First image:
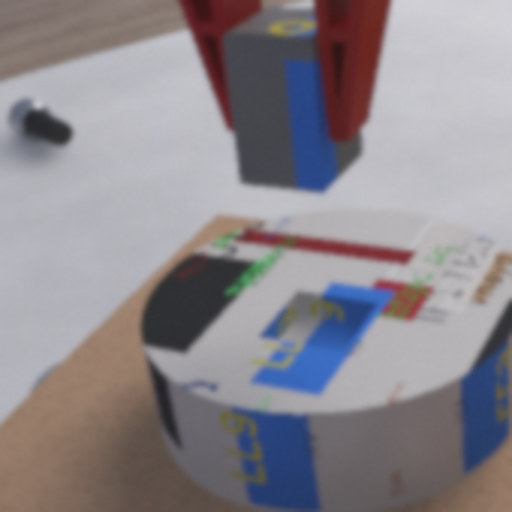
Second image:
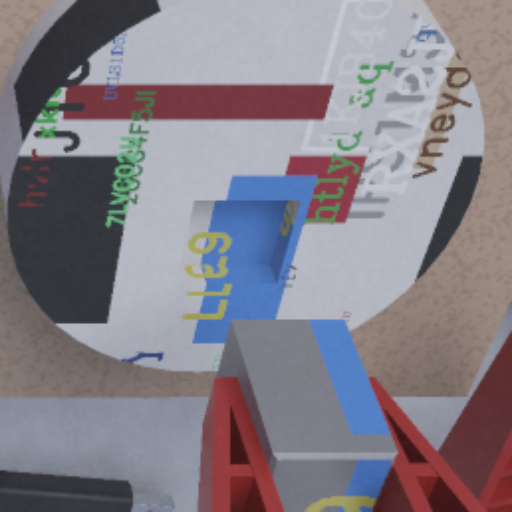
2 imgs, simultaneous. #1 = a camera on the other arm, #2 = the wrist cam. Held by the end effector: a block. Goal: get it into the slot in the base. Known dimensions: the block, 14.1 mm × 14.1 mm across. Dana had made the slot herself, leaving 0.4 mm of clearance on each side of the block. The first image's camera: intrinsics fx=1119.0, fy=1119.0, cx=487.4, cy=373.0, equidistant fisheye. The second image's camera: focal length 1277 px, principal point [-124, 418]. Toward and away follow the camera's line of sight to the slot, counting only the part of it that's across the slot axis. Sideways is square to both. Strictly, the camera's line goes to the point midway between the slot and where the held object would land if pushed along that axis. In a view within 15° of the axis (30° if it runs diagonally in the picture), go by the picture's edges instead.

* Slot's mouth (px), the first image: [319, 319]
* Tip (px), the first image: [302, 171]
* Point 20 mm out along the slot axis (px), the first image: [307, 209]
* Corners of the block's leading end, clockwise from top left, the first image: [245, 185], [283, 150], [358, 158], [323, 194]
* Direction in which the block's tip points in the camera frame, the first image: [0.01, 0.82, 0.58]
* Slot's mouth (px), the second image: [236, 243]
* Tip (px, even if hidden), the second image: [273, 358]
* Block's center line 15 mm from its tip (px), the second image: [302, 441]
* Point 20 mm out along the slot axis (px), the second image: [267, 335]
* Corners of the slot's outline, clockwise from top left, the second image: [194, 200], [301, 200], [276, 284], [176, 284]
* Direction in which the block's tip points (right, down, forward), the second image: [-0.01, -0.71, 0.71]
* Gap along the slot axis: 25.8 mm
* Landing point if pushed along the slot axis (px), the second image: [233, 236]
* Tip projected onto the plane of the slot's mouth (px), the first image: [318, 315]

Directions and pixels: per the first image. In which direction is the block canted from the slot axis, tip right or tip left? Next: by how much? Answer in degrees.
0°

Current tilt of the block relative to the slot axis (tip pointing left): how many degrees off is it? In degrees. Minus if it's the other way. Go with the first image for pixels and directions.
0

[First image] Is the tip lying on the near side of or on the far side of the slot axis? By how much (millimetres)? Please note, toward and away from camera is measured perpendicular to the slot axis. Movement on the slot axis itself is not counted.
1.4 mm to the far side

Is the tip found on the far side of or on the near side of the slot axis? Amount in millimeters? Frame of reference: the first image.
1.4 mm to the far side
